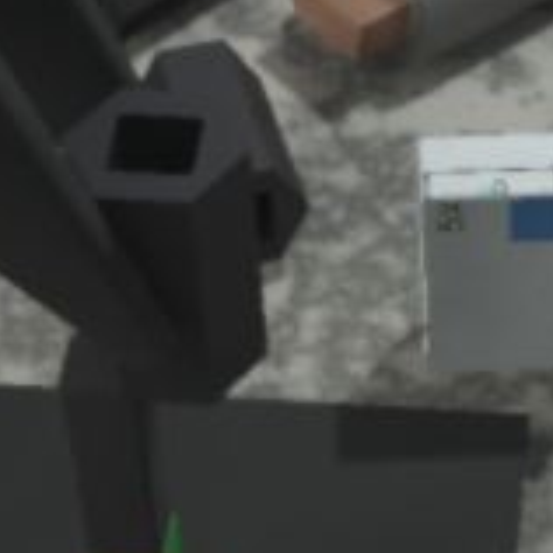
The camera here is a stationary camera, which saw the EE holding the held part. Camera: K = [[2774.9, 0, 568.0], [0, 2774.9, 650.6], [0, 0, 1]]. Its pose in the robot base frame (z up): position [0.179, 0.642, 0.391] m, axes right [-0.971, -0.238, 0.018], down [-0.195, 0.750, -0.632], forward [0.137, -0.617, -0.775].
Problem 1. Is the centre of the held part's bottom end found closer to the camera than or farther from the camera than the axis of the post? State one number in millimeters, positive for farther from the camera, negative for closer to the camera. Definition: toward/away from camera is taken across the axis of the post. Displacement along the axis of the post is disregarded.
0.6
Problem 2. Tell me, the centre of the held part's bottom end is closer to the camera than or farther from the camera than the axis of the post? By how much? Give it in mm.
farther, 0.6 mm
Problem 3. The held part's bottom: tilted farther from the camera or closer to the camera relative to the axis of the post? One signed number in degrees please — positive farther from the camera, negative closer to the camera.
0
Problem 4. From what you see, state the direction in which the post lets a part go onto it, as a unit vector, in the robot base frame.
[0.00, 0.00, -1.00]
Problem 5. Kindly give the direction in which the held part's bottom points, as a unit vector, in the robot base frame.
[0.00, 0.00, -1.00]
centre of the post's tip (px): (103, 362)
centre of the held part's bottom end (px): (181, 349)
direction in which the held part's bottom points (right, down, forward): [-0.02, 0.63, 0.77]
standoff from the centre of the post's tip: 0.2 mm
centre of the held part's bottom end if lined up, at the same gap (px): (102, 362)
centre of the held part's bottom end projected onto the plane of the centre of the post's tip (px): (181, 350)
